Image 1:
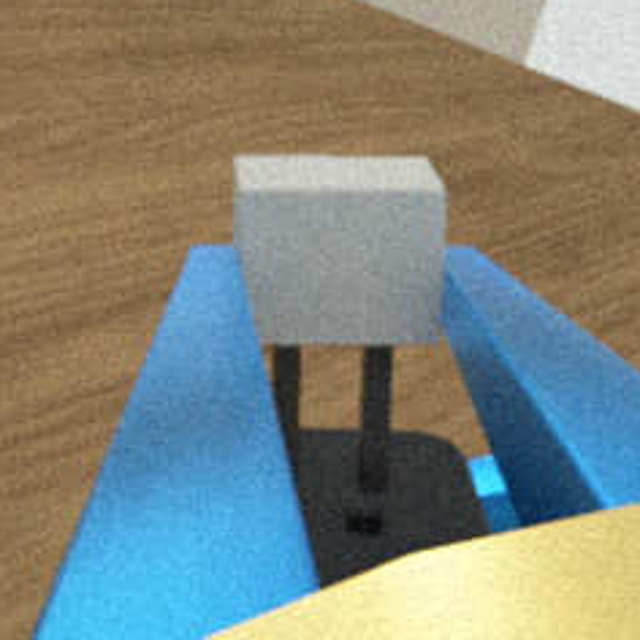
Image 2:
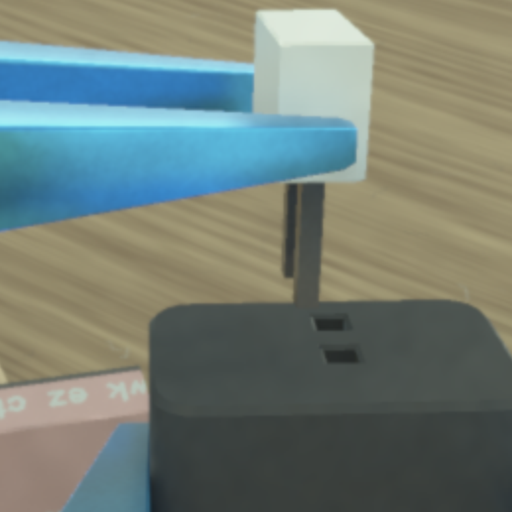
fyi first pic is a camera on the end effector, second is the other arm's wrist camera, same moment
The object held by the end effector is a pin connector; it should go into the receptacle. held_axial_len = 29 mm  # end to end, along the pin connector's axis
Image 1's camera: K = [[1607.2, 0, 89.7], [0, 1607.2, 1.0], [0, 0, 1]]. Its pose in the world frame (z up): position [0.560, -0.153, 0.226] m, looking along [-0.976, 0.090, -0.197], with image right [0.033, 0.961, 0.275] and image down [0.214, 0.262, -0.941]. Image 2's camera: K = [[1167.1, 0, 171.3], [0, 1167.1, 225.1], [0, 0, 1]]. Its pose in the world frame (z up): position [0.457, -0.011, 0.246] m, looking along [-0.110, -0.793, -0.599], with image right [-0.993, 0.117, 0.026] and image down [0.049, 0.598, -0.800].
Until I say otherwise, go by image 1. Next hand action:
Twist the pin connector 3 deg clockwise, as seen from its rear end. Shift the pin connector 4.3 mm away from the camera. Then guide it straight in.
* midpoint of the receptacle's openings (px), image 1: [322, 520]
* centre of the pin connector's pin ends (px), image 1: [327, 484]
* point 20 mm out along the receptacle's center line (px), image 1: [328, 320]
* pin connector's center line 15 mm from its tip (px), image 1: [332, 327]
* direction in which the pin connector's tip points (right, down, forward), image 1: [0.00, 0.98, 0.20]
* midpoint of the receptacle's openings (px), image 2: [336, 337]
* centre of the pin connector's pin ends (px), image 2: [299, 288]
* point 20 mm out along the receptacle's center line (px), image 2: [343, 168]
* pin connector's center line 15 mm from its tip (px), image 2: [305, 159]
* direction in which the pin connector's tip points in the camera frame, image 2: [0.00, 0.93, 0.35]
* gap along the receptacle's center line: 6.1 mm
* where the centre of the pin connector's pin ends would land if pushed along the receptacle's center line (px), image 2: [297, 338]
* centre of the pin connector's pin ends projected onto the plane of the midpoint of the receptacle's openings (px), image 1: [325, 546]
